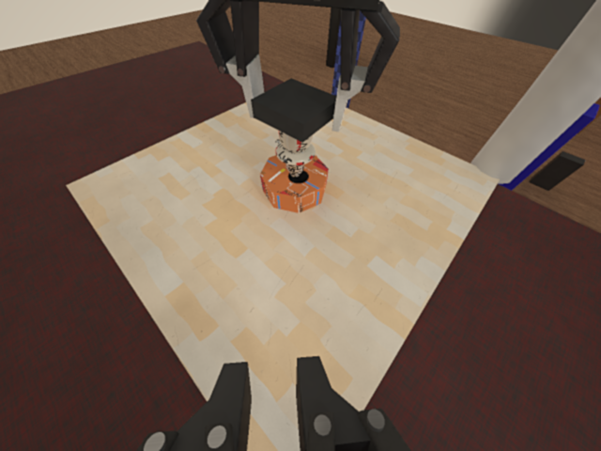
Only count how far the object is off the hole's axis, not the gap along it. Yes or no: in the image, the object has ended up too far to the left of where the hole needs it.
Yes
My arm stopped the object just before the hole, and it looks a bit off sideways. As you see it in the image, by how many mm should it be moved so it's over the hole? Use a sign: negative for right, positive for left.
-3.8 mm
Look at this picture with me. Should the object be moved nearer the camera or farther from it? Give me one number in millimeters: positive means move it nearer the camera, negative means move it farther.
+3.2 mm
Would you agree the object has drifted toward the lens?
No
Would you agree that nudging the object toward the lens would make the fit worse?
No
